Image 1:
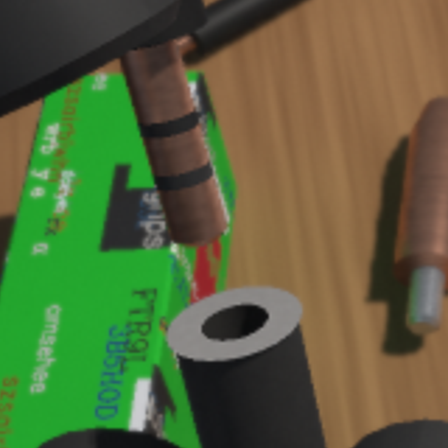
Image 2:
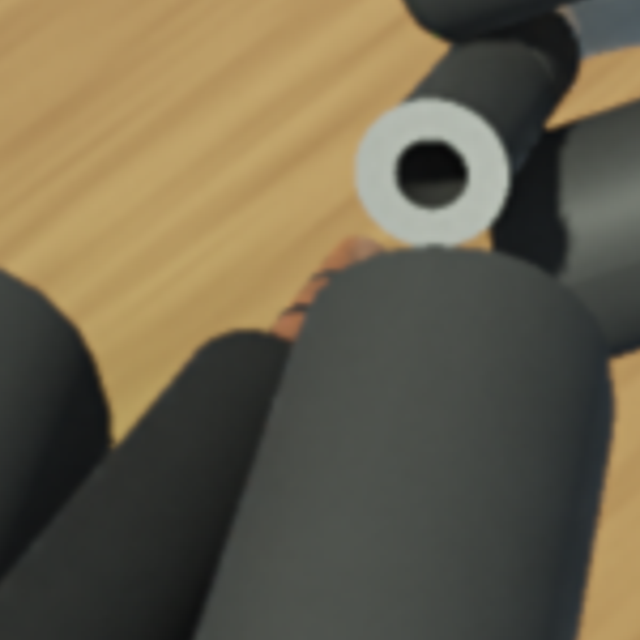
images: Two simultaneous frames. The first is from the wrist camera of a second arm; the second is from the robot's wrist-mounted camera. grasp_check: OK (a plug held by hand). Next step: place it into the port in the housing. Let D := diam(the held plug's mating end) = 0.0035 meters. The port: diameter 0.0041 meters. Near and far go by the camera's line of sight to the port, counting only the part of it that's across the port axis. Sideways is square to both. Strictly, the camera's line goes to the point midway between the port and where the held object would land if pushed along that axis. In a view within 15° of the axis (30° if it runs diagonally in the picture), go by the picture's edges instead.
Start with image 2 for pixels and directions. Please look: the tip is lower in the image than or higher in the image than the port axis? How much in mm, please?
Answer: 3.4 mm lower
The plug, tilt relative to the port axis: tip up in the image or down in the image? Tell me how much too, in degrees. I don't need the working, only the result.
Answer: 7.6° up
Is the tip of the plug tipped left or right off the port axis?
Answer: right
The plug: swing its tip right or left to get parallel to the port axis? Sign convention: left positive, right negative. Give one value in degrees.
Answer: 5.7
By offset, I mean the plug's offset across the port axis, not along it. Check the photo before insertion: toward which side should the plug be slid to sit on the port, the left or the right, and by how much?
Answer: The right, 2.6 mm
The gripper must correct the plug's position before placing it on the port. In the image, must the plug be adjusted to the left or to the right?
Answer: To the right
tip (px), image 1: (201, 240)
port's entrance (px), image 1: (235, 322)
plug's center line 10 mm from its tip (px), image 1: (160, 94)
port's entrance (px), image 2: (431, 173)
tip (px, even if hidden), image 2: (365, 261)
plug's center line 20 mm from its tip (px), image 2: (205, 472)
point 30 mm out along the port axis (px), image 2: (260, 399)
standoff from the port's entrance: 4.1 mm
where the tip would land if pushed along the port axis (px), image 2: (385, 234)
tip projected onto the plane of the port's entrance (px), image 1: (214, 293)
